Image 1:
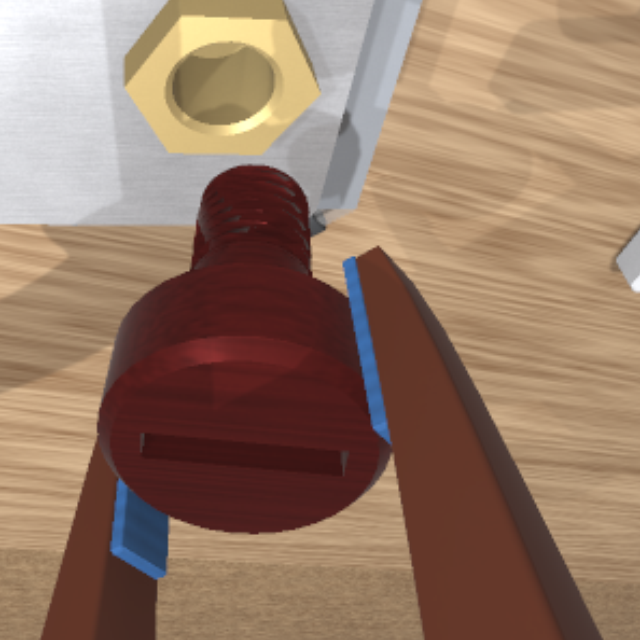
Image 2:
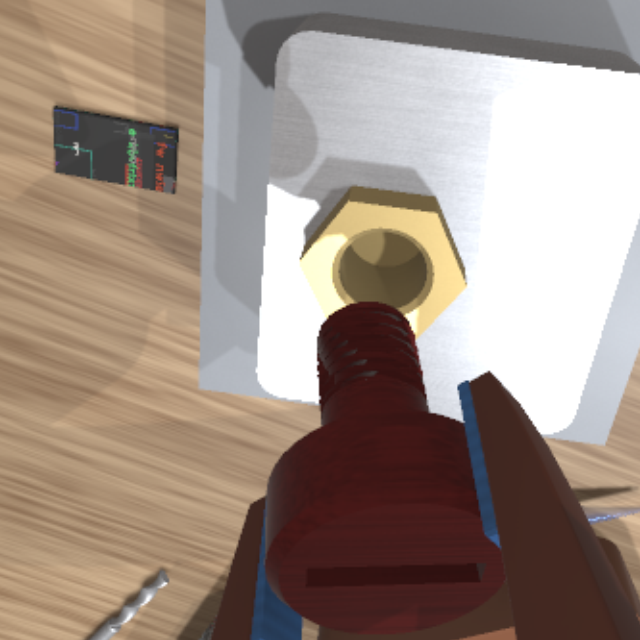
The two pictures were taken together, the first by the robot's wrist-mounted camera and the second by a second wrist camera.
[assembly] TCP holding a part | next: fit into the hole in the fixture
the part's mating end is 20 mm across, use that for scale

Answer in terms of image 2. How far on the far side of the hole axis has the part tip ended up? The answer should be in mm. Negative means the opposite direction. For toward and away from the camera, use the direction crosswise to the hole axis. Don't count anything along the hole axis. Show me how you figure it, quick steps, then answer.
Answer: Image 2: tip at [364, 336], hole at [382, 275]
Image 1: tip at [253, 206], hole at [224, 90]
Let g be the gap along the axis, d the offset away from image 2's camera, and s the offset to the right in image 2
s ≈ -2.4 mm
In image 2 it looks 12.7 mm out along the axis: 0.46 g + 0.89 d + 0.01 s = 12.7
In image 1 it looks 21.4 mm out along the axis: 0.63 g - 0.76 d - 0.16 s = 21.4
Solving: g = 31.2 mm, d = -1.8 mm
So: -1.8
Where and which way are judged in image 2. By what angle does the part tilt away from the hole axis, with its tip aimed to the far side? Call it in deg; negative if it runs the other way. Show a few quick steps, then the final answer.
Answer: Tip at [364, 336]
50 mm back along its center line: [394, 562]
If it were straight, that would be at [342, 524]
The difference has a component of 38.1 px to the far side
At about 4.97 px/mm, that's 38.1 / 4.97 = 7.7 mm
Its tail end leans asin(7.7 / 50) = 9° that way, so its tip points to the near side
So: -9
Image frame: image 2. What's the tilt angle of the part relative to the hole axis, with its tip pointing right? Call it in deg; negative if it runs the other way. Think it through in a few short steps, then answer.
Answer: Tip at [364, 336]
50 mm back along its center line: [394, 562]
If it were straight, that would be at [342, 524]
The difference has a component of 56.6 px right
At about 6.94 px/mm, that's 56.6 / 6.94 = 8.2 mm
Its tail end leans asin(8.2 / 50) = 9° that way, so its tip points left
So: -9
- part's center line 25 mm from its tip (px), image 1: [249, 304]
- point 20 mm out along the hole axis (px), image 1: [234, 156]
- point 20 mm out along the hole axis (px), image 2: [378, 317]
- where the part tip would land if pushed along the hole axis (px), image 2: [373, 267]
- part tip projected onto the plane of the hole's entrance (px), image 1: [235, 97]
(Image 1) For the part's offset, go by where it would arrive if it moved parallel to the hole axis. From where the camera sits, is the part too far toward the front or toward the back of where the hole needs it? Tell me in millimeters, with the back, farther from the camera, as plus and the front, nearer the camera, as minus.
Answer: +2.3 mm
